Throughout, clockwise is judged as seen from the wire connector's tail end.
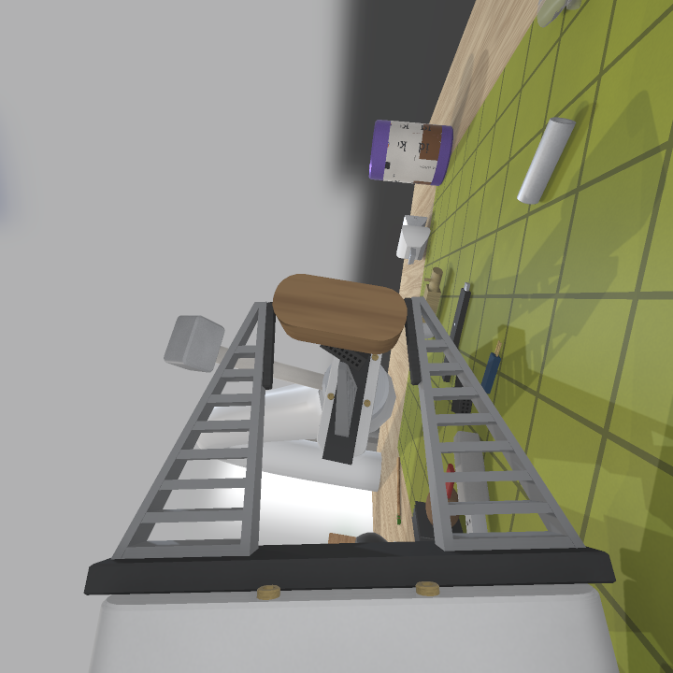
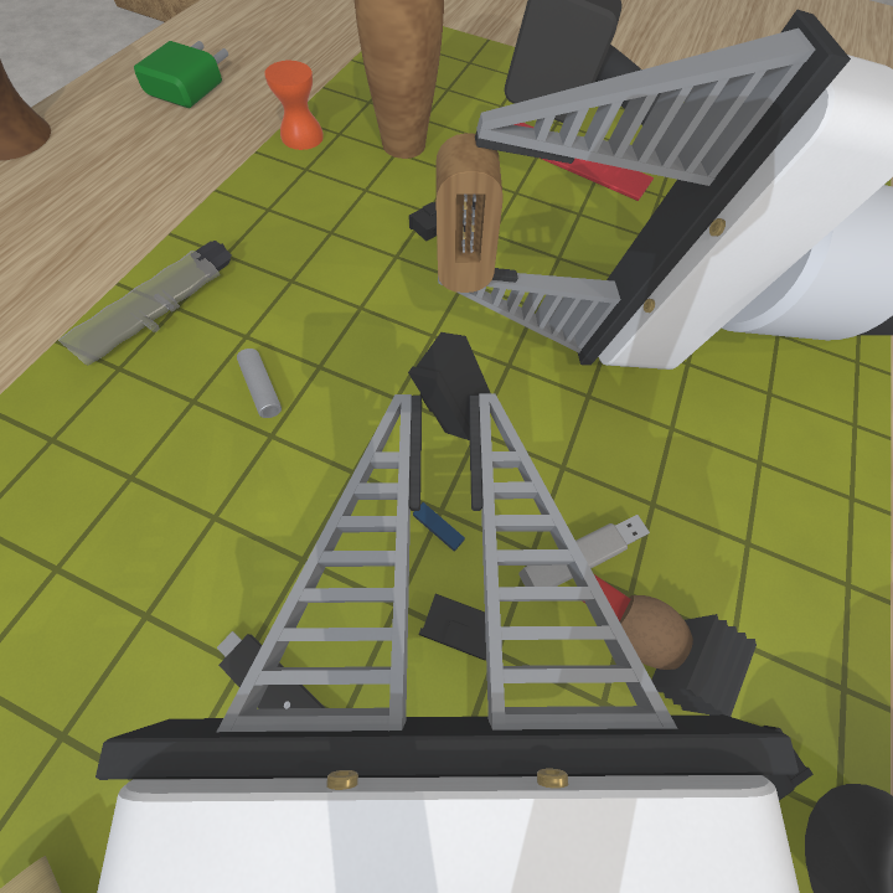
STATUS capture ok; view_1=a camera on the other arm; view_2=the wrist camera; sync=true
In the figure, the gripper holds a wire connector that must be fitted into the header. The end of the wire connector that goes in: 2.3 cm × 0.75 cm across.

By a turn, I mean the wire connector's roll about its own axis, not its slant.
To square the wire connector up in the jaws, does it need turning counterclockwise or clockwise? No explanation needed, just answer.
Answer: clockwise
